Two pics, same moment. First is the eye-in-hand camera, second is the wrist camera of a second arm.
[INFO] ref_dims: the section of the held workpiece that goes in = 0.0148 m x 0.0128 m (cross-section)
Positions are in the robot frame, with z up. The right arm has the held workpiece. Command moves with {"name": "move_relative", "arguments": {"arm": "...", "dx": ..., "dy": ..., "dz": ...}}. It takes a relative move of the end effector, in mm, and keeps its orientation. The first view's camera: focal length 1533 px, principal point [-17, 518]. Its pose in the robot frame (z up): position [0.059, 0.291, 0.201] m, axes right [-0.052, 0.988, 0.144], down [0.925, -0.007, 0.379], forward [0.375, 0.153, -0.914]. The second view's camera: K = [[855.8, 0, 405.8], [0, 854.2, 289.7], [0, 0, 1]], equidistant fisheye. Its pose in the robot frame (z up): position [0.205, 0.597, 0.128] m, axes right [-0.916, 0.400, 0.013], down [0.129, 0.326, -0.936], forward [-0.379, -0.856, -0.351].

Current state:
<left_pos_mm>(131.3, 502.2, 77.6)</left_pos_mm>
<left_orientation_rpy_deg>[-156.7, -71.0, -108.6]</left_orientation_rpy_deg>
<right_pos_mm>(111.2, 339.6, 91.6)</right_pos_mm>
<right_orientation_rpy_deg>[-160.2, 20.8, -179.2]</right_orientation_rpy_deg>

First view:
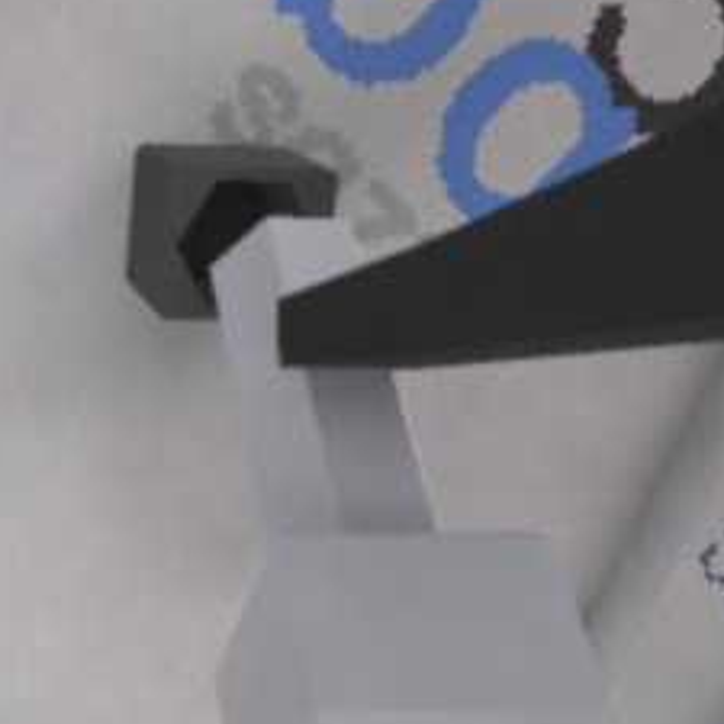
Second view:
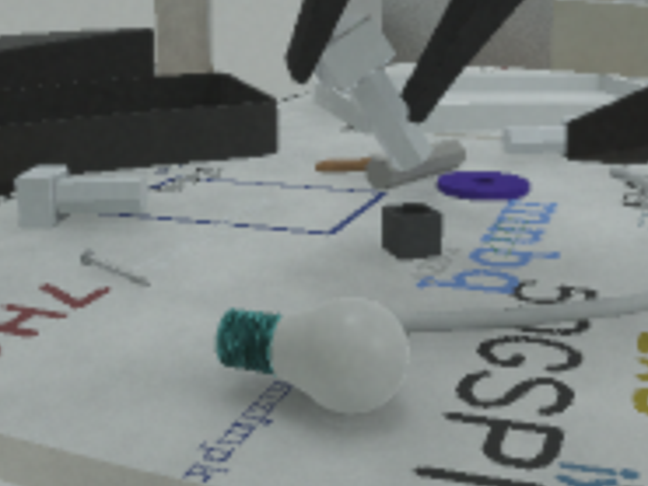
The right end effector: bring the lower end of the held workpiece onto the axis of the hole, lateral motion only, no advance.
{"name": "move_relative", "arguments": {"arm": "right", "dx": 1.5, "dy": 1.6, "dz": 0.0}}
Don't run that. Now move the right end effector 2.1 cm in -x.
{"name": "move_relative", "arguments": {"arm": "right", "dx": -21.0, "dy": 0.0, "dz": 0.0}}
